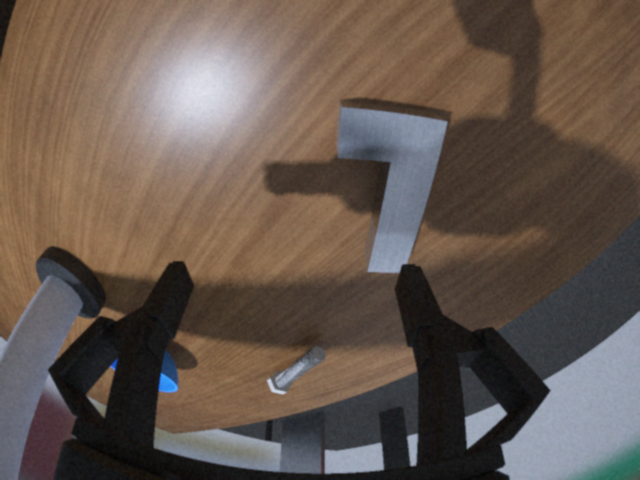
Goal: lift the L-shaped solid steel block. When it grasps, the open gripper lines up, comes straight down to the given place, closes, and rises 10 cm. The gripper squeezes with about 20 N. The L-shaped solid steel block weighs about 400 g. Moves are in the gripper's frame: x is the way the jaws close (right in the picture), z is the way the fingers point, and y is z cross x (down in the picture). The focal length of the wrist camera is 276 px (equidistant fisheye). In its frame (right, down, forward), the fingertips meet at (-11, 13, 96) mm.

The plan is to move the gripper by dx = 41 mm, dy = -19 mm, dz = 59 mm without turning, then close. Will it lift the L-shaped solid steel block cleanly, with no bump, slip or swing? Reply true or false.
true

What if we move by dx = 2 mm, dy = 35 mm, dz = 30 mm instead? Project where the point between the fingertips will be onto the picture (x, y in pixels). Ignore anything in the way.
(303, 281)

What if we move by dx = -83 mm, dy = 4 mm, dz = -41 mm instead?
(69, 350)

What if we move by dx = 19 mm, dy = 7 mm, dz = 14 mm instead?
(339, 264)

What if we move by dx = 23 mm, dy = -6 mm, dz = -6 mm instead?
(360, 278)

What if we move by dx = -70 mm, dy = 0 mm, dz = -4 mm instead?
(122, 275)

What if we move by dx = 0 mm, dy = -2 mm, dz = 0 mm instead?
(289, 272)
